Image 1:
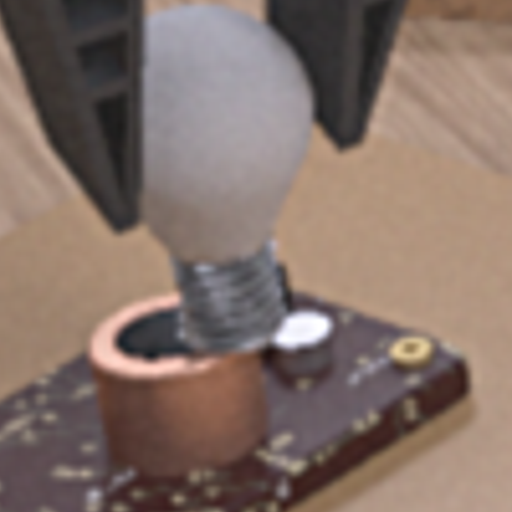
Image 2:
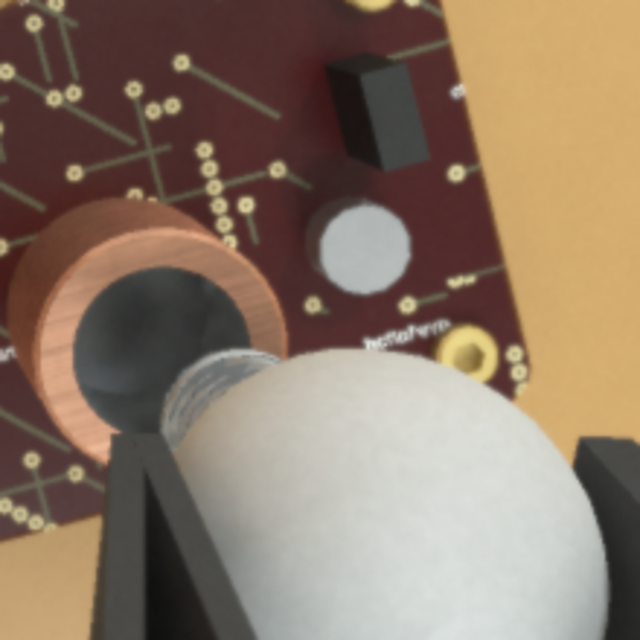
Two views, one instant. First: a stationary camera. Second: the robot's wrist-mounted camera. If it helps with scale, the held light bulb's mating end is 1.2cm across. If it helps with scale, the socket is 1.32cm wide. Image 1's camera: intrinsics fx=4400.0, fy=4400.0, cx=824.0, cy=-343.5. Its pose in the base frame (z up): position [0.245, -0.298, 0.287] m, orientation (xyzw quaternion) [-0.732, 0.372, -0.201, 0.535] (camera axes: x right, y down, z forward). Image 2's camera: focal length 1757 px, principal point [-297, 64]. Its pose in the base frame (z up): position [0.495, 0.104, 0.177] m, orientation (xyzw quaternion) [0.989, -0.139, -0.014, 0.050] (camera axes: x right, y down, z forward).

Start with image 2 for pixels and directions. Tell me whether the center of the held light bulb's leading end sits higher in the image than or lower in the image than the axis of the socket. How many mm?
lower, 5.2 mm
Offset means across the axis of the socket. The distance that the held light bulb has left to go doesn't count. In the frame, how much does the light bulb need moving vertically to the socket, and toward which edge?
5.2 mm, toward the top edge
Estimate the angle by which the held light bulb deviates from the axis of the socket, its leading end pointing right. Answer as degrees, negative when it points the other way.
0
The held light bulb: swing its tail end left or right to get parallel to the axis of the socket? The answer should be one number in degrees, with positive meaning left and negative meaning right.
0
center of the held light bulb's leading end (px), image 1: [235, 330]
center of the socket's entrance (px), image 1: [170, 332]
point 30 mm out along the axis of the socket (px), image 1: [128, 94]
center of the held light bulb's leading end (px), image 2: [237, 423]
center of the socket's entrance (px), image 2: [161, 354]
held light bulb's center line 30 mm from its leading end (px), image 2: [389, 585]
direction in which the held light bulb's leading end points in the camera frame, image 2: [0.01, -0.10, 0.99]
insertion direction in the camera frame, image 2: [0.01, -0.10, 0.99]
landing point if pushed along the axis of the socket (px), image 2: [237, 423]
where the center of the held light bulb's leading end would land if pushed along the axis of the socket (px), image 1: [235, 331]
